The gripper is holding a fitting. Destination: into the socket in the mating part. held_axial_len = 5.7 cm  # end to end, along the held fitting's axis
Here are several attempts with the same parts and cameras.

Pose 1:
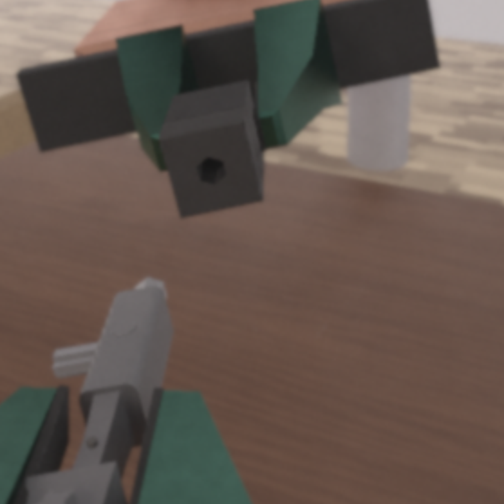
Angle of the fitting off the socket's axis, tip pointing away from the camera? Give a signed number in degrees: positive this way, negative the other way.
0
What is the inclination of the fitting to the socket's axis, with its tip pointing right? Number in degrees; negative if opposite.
1
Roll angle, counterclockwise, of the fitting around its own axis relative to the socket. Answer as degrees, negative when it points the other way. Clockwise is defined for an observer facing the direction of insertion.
-2

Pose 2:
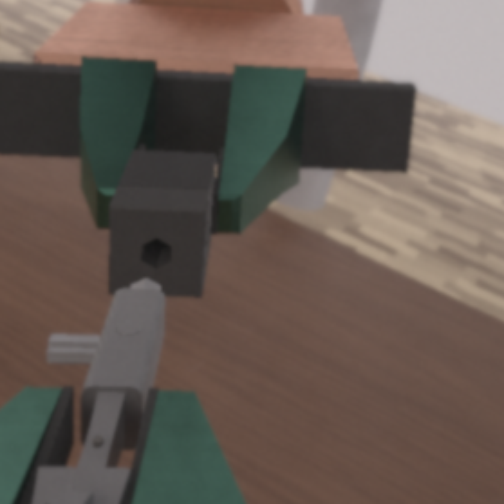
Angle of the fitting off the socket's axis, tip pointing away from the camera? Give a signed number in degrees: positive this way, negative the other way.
0
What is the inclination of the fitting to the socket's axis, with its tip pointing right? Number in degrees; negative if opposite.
0
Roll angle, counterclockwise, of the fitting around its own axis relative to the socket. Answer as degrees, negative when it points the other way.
0

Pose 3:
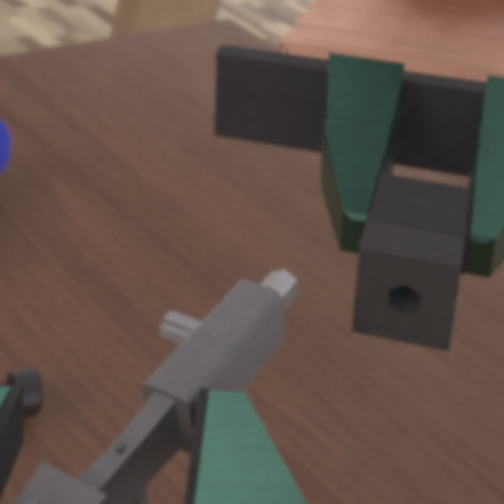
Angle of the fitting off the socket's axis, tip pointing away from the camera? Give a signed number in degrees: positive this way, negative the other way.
-9
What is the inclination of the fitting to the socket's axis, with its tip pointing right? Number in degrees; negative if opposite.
15
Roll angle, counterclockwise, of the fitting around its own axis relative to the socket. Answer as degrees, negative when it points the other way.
6
